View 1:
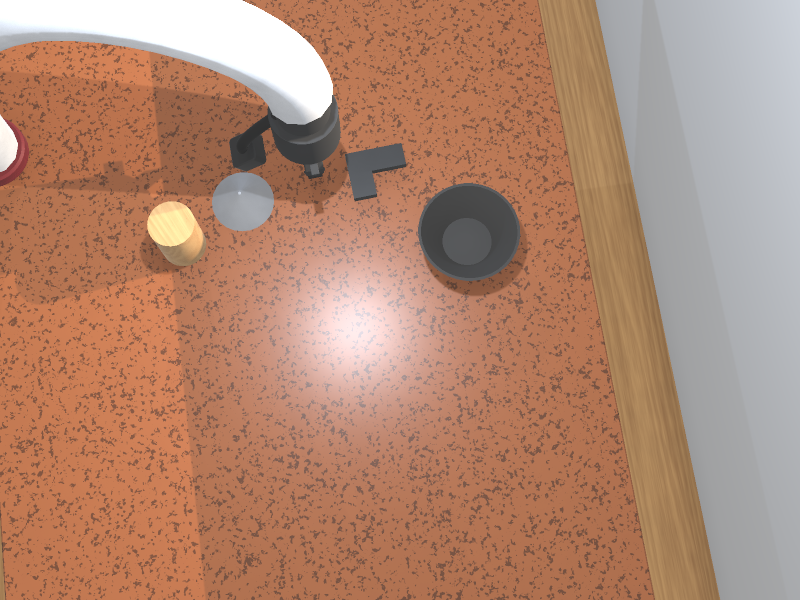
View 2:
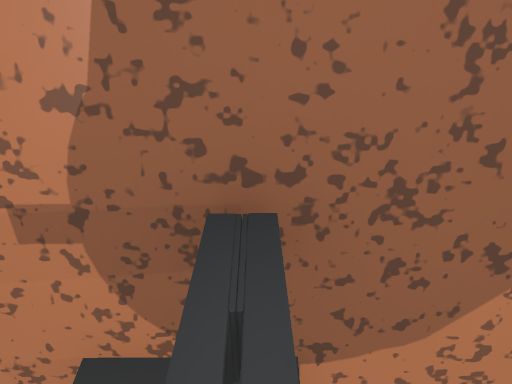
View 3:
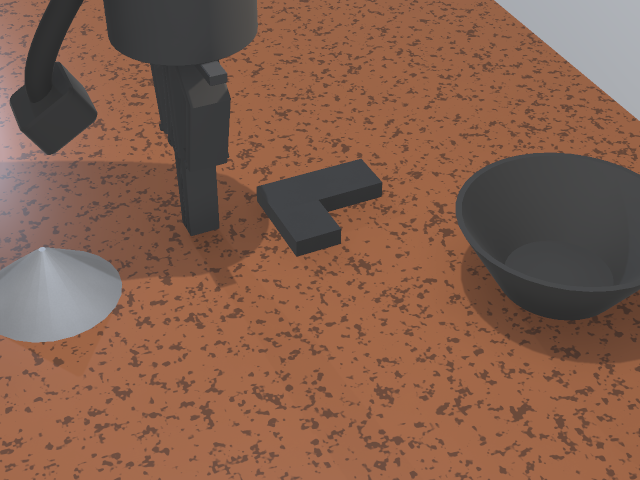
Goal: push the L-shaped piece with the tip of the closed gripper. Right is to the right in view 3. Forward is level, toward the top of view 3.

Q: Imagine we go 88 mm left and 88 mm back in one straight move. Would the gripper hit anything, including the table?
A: Yes.
